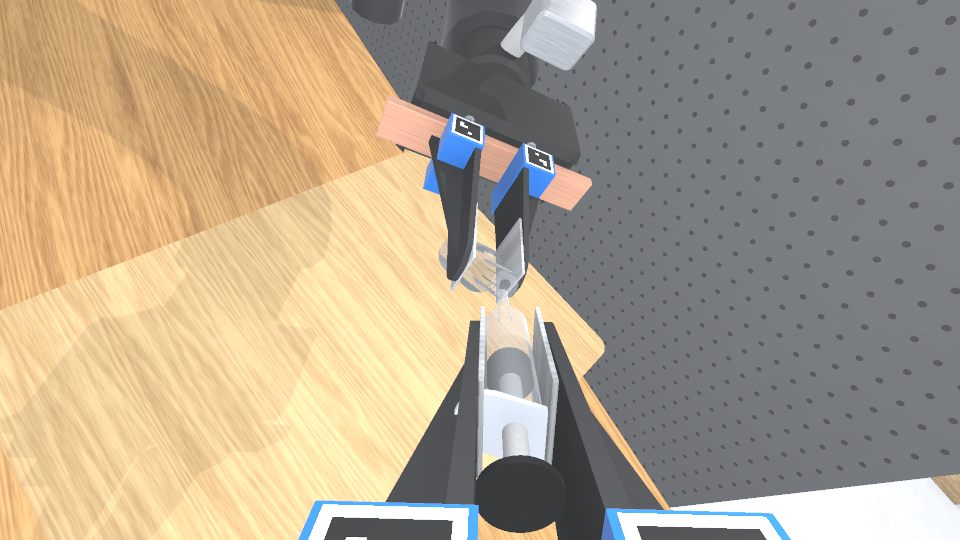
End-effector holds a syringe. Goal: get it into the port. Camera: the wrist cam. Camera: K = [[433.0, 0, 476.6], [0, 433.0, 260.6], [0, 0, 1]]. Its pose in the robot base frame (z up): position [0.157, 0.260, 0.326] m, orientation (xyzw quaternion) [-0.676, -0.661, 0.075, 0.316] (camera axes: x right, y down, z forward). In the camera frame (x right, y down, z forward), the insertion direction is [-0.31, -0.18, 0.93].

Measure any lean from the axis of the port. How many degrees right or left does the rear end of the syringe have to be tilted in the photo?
19° right.

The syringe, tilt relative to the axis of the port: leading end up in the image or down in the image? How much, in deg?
8 degrees up

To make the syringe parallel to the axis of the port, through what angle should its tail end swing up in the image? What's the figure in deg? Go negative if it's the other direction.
8

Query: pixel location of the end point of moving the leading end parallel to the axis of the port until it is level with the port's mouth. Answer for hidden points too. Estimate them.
[495, 287]

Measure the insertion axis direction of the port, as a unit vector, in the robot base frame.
[-0.67, 0.00, -0.74]

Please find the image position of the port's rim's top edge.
[505, 279]

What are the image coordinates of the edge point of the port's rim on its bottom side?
[504, 290]

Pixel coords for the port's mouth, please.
[504, 284]

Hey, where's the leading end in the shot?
[502, 293]

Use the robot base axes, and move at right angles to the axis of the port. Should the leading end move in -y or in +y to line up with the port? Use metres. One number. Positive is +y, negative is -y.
0.0035

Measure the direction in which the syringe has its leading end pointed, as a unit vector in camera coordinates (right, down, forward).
[0.02, -0.33, 0.94]

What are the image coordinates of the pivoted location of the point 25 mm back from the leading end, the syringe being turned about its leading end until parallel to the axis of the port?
[534, 315]

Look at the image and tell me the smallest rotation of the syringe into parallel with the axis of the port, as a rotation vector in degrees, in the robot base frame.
[-13, -11, 12]

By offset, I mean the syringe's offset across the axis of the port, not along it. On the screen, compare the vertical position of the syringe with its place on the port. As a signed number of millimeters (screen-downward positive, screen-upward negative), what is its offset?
+0.8 mm

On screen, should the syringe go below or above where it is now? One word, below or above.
above

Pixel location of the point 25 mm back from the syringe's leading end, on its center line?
[505, 328]
